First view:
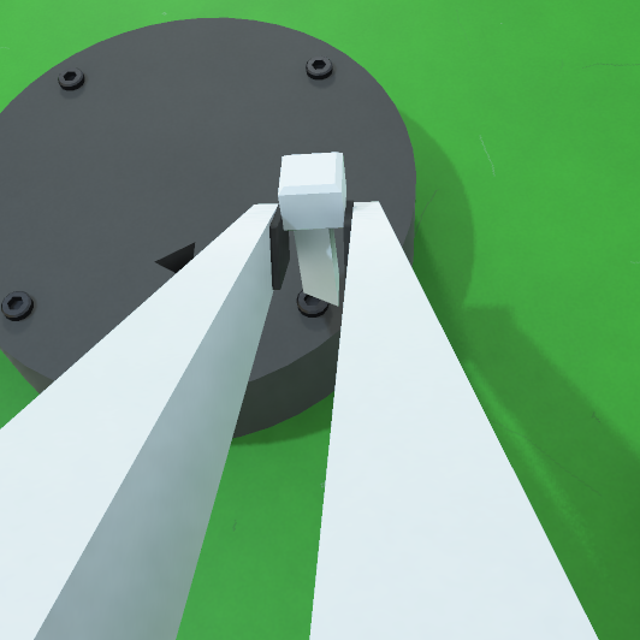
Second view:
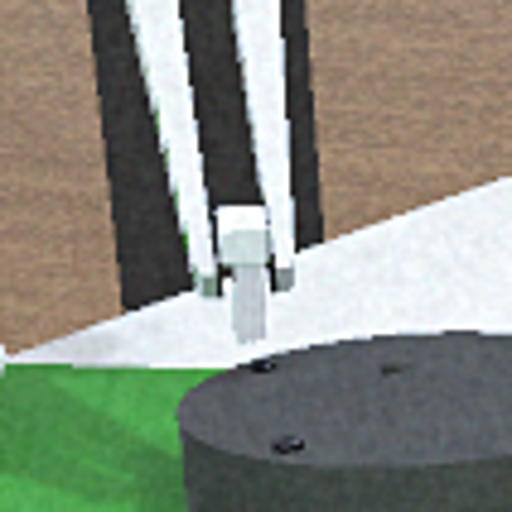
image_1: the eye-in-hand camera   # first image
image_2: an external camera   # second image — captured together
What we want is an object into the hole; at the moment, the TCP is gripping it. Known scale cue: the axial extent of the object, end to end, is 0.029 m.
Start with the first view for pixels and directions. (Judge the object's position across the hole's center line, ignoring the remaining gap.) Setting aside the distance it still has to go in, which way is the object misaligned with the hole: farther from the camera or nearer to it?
Nearer

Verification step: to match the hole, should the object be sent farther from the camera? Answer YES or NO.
YES

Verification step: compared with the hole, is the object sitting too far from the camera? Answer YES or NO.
NO

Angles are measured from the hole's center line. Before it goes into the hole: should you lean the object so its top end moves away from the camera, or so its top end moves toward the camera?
toward

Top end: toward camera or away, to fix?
toward

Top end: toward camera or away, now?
away

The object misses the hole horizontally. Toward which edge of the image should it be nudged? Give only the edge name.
left

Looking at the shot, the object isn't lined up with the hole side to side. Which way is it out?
Right

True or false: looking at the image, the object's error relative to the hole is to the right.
True
